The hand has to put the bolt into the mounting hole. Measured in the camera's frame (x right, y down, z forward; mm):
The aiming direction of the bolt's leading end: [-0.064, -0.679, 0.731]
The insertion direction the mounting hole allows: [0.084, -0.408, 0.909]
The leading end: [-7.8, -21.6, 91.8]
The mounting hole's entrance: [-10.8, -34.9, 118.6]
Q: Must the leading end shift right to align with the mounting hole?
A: No
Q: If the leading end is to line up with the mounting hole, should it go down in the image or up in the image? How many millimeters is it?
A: Up, 1.1 mm
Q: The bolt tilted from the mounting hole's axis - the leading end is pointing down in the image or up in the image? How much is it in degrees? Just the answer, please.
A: Up, 19°
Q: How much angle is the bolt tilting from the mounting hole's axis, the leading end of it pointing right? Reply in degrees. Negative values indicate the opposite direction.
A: -8
